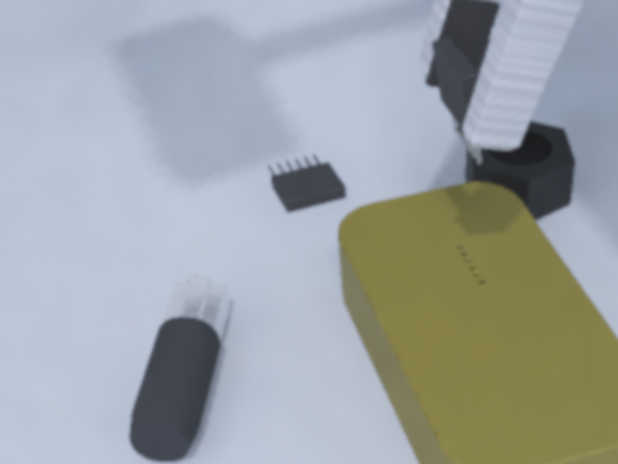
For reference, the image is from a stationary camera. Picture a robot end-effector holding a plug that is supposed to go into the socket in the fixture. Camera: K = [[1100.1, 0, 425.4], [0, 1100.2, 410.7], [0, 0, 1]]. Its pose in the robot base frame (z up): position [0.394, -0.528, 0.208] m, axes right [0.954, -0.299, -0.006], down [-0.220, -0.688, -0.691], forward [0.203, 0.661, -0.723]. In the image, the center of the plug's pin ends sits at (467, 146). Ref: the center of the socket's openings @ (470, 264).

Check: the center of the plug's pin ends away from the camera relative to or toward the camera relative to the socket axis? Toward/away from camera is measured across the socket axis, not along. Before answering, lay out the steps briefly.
Leading end at (467, 146), socket at (470, 264)
Gap along the axis ≈ 27.8 mm
Pushed straight in, it lands at (465, 257)
Its miss has a component of 6.8 px away from the camera
Scale that way ≈ 2.9 px/mm
Offset = 6.8 / 2.9 = 2.3 mm
So: away
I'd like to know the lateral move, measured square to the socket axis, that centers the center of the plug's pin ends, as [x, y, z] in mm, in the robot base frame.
[0.3, -2.6, 0.0]
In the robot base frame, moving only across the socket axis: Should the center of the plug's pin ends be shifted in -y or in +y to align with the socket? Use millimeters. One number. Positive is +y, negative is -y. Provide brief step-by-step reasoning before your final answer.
Move right ≈ 1.2 mm, along [0.94, -0.34, 0.00]
Move away from the camera ≈ -2.3 mm, along [0.34, 0.94, 0.00]
y: 1.2 × -0.34 + -2.3 × 0.94 = -2.6 mm
So: -2.6
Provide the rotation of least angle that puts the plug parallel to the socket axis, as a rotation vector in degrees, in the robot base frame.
[2, 8, 0]
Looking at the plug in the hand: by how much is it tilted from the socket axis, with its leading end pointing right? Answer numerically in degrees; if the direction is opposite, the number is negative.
8
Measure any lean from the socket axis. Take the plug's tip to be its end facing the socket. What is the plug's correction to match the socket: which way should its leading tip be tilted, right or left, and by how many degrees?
Left, 8 degrees
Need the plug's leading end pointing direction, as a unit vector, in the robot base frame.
[0.14, -0.03, -0.99]
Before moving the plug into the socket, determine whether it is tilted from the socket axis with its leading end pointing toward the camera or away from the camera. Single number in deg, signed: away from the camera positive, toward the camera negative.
1
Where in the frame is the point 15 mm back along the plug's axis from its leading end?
(458, 79)
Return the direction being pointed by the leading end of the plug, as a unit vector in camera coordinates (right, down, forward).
[0.15, 0.67, 0.72]
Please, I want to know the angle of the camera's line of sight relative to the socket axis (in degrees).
51°
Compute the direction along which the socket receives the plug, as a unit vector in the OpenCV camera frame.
[0.01, 0.69, 0.72]
